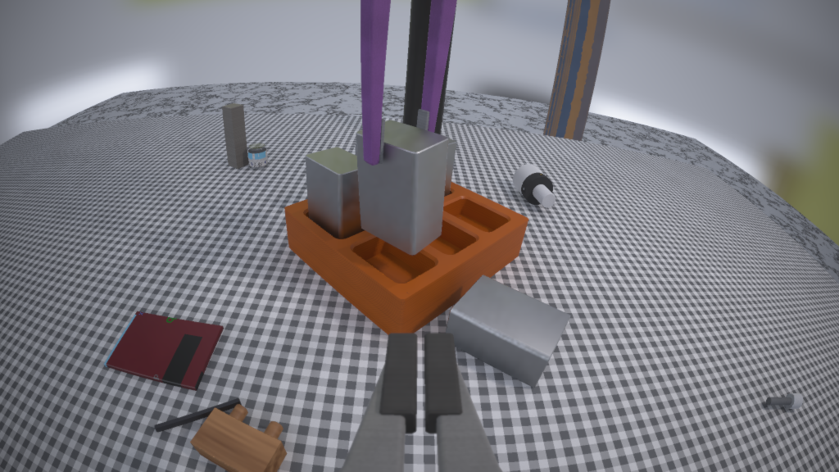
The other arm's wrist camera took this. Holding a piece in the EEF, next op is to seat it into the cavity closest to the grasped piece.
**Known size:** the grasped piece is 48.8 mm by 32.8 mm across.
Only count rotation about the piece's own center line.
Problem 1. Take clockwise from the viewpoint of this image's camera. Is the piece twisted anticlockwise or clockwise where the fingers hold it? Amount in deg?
5° anticlockwise
